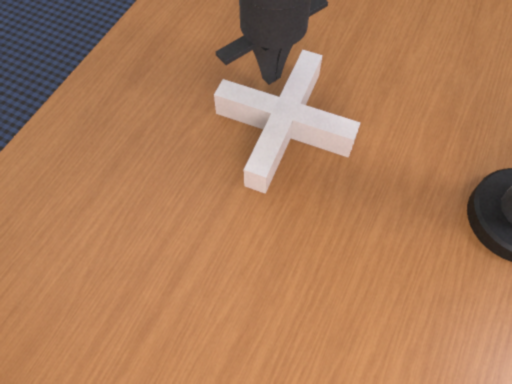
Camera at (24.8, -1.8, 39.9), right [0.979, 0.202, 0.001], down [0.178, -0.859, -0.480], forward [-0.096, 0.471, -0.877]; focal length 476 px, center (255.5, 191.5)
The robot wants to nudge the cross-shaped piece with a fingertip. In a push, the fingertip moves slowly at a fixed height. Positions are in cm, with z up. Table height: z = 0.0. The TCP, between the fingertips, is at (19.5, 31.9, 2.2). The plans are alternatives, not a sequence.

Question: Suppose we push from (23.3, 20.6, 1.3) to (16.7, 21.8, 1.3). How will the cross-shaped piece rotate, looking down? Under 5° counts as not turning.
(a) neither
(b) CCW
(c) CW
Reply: c

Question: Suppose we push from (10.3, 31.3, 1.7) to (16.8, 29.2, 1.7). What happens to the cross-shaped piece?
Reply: It slides along with almost no turn.

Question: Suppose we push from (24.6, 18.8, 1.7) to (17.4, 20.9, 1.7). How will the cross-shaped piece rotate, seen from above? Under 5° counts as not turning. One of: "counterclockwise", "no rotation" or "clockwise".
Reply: clockwise
